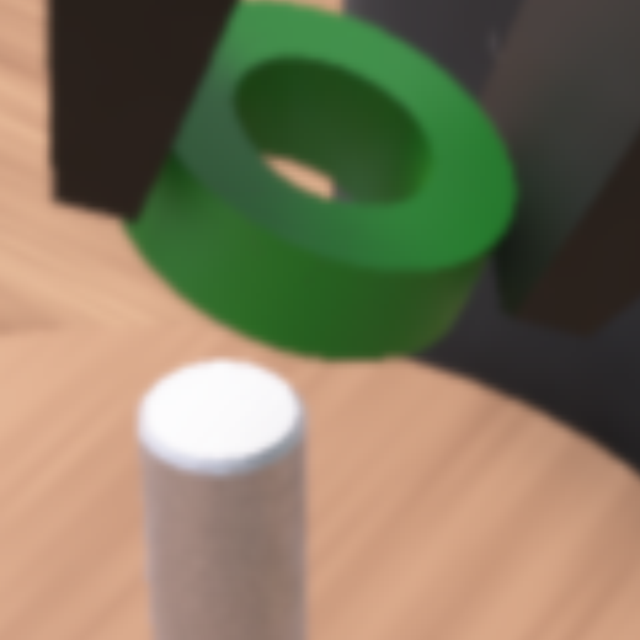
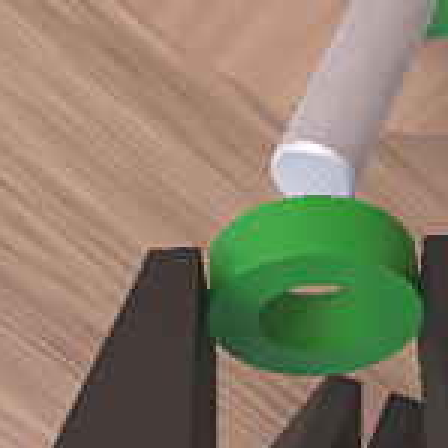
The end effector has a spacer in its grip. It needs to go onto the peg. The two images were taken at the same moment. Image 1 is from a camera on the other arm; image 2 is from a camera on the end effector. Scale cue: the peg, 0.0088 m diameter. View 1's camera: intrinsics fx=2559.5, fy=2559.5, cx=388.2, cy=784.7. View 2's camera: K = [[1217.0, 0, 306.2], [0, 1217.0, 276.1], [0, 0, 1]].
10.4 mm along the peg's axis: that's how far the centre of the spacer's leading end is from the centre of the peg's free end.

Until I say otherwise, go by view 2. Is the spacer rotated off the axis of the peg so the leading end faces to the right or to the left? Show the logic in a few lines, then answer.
Leading end at (312, 260)
10 mm back along its center line: (317, 354)
If it were straight, that would be at (276, 343)
The difference has a component of 42.3 px to the right
At about 11.85 px/mm, that's 42.3 / 11.85 = 3.6 mm
Its rear end leans asin(3.6 / 10) = 21° that way, so its leading end points to the left
So: left

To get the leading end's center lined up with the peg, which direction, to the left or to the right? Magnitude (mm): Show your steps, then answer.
Leading end at (312, 260), peg at (311, 181)
Gap along the axis ≈ 10.4 mm
Pushed straight on, it lands at (346, 183)
Its miss has a component of 33.3 px to the right
Scale that way ≈ 10.49 px/mm
Offset = 33.3 / 10.49 = 3.2 mm
So: left, 3.2 mm

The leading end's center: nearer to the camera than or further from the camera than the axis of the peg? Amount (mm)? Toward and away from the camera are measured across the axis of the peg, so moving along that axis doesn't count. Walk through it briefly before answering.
View 2: leading end at (312, 260), peg at (311, 181)
View 1: leading end at (288, 229), peg at (221, 409)
Let g be the gap along the axis, d the offset away from view 2's camera, and s the offset to the right in view 2
s ≈ 3.2 mm
In view 2 it looks 6.3 mm out along the axis: 0.73 g + 0.69 d - 0.01 s = 6.3
In view 1 it looks 8.7 mm out along the axis: 0.78 g - 0.61 d - 0.18 s = 8.7
Solving: g = 10.4 mm, d = -1.9 mm
So: nearer, 1.9 mm
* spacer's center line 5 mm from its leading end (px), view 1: (324, 152)
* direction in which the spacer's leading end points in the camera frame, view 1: [-0.37, 0.58, 0.73]
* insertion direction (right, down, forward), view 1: [-0.02, 0.68, 0.74]
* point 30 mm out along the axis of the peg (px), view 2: (194, 427)
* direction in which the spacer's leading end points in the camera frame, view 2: [-0.03, -0.80, 0.59]
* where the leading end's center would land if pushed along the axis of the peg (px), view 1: (290, 396)
